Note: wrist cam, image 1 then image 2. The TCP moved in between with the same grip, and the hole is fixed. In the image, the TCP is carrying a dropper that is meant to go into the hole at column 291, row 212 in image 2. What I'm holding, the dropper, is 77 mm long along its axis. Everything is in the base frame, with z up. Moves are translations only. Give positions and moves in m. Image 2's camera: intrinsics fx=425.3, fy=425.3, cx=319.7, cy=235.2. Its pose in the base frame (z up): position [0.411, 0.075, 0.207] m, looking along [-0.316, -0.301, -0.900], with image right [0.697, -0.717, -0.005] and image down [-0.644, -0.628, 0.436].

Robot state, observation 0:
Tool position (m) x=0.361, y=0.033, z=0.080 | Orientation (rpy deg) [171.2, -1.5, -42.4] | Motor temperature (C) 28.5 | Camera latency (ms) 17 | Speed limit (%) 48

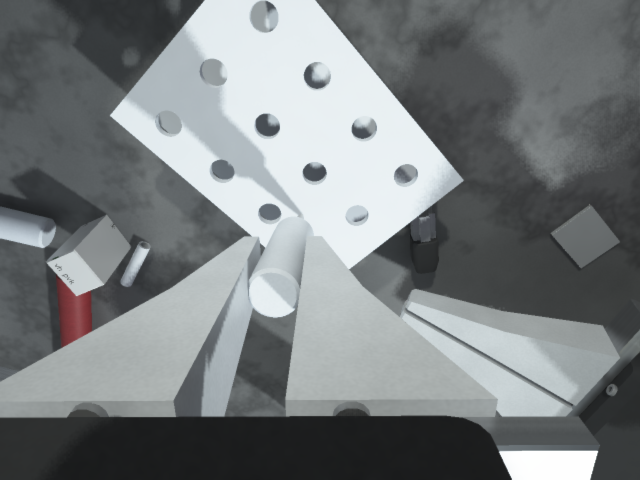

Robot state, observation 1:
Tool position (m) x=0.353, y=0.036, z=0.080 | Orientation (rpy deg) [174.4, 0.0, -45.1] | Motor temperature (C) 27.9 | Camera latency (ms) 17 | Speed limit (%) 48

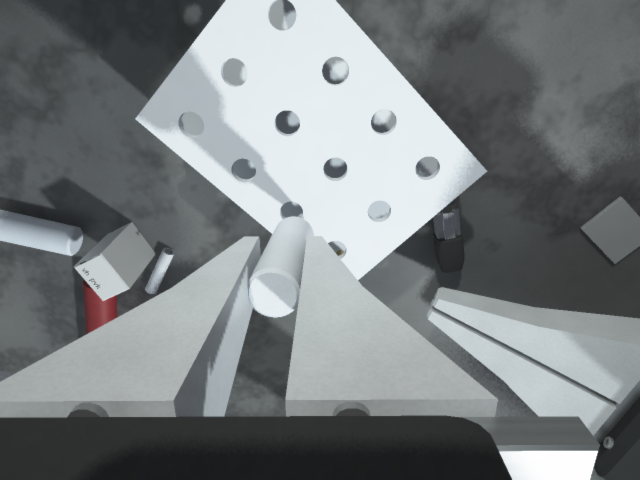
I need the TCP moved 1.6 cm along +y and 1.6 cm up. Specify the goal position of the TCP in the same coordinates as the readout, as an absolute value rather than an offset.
x=0.353, y=0.052, z=0.096
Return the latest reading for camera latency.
17 ms
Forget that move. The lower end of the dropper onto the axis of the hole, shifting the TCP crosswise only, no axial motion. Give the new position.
x=0.351, y=0.040, z=0.080
